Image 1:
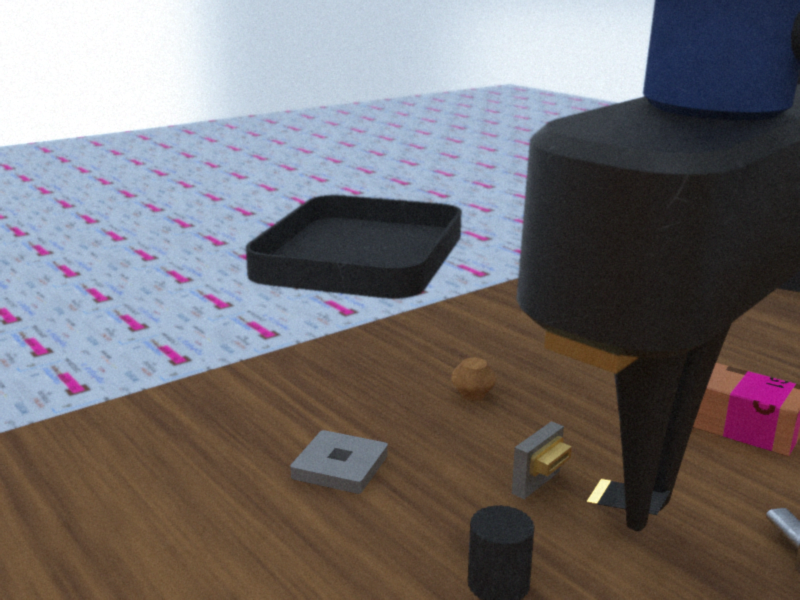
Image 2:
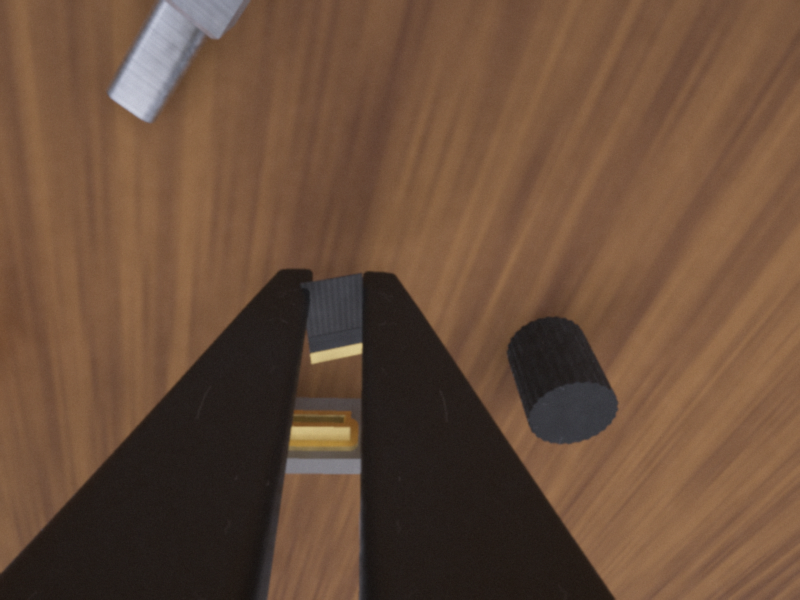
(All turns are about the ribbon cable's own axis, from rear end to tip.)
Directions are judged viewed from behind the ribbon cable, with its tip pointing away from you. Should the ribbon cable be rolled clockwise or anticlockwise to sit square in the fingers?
Clockwise
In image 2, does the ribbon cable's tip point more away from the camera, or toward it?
Away
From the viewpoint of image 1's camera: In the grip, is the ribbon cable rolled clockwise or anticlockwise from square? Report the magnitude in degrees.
14 degrees anticlockwise
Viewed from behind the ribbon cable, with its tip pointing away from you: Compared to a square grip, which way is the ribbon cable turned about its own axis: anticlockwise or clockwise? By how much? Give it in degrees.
14 degrees anticlockwise
